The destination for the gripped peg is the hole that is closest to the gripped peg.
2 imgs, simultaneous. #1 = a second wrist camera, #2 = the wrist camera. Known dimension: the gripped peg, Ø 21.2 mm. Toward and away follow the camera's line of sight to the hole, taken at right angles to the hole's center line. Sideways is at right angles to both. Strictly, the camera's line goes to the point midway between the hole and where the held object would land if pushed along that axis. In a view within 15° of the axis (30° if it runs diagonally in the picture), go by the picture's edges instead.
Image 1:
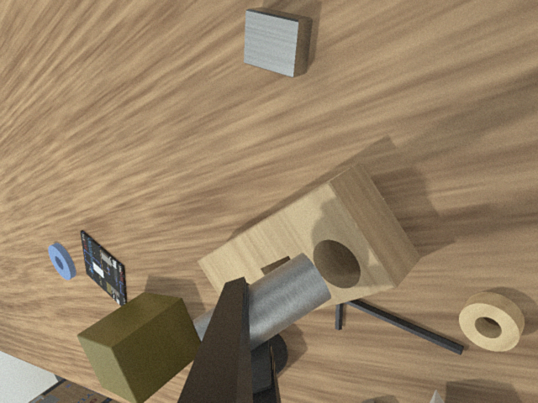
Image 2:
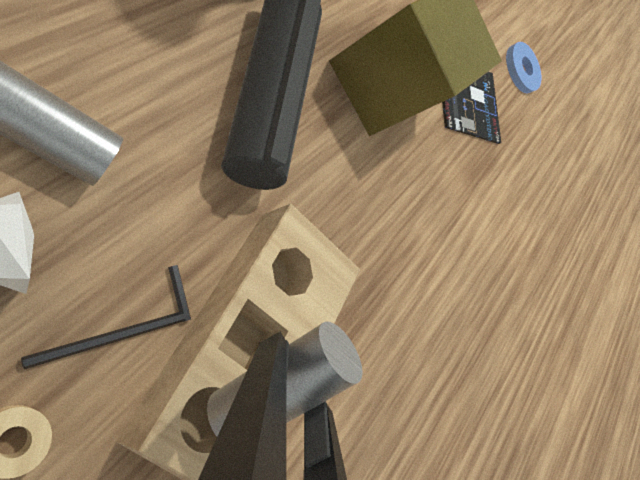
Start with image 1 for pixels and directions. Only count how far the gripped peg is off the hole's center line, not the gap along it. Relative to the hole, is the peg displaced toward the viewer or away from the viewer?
Away from the viewer
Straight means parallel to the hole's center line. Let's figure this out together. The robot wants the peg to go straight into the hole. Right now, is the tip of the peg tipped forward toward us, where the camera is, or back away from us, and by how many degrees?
Forward toward us, 32 degrees.
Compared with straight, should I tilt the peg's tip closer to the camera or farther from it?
Farther from the camera.
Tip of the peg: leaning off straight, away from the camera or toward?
Toward
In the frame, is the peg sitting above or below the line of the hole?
Above
